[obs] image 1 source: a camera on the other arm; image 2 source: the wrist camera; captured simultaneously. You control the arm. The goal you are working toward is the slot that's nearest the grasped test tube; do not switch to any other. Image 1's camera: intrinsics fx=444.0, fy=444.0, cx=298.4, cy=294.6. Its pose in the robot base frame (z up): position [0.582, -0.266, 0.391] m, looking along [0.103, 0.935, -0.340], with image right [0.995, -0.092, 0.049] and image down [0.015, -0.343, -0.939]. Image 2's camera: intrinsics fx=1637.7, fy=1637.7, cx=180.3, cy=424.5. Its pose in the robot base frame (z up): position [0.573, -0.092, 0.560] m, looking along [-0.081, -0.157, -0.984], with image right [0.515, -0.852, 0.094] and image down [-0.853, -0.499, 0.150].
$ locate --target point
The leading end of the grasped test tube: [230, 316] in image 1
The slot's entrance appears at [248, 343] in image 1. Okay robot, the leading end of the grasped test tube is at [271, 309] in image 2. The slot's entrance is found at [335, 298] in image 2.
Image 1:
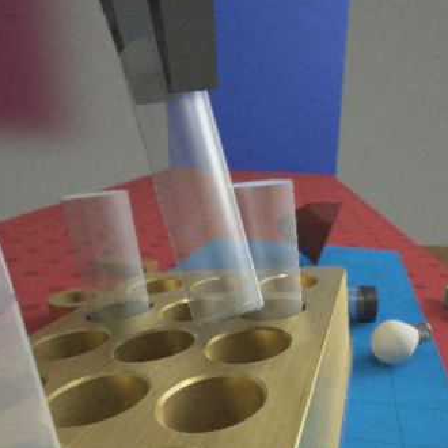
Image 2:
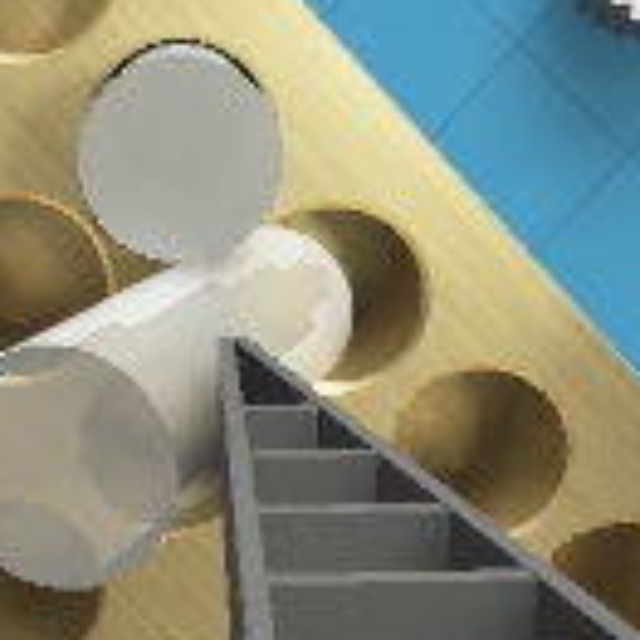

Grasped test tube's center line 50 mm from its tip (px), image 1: [188, 164]
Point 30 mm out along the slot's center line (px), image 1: [236, 250]
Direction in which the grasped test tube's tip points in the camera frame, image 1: [0.25, 0.96, 0.09]
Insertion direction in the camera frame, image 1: [0.08, 0.94, 0.32]
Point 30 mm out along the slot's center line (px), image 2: [356, 337]
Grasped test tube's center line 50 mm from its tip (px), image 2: [166, 387]
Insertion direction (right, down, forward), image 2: [0.00, -0.24, 0.97]
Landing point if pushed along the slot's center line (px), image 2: [269, 301]
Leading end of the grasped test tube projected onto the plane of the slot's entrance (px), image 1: [232, 335]
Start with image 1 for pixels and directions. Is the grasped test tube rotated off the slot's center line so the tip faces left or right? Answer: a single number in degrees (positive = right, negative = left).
8
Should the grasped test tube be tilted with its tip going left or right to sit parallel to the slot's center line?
Left
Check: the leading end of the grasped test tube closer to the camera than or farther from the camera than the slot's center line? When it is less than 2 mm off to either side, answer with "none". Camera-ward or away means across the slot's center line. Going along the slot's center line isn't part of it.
Farther
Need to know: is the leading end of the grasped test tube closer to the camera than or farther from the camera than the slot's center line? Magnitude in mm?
Farther, 8.2 mm
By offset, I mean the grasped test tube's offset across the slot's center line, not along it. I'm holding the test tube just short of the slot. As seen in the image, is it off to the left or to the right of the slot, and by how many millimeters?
To the left, 4.6 mm
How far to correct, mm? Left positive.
-4.6 mm
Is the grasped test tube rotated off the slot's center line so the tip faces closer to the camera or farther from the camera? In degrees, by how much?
Closer, 15 degrees
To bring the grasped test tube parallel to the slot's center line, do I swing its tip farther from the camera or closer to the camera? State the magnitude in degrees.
Farther, 15 degrees
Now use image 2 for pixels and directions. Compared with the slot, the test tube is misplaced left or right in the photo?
Left
